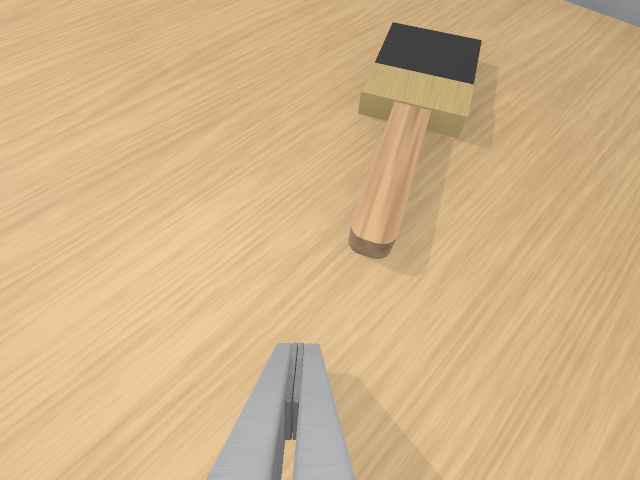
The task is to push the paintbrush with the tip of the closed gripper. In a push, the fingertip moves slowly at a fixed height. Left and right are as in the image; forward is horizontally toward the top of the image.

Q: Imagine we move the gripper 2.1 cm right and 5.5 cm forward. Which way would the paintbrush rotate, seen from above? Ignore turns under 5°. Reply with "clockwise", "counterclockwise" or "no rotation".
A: no rotation
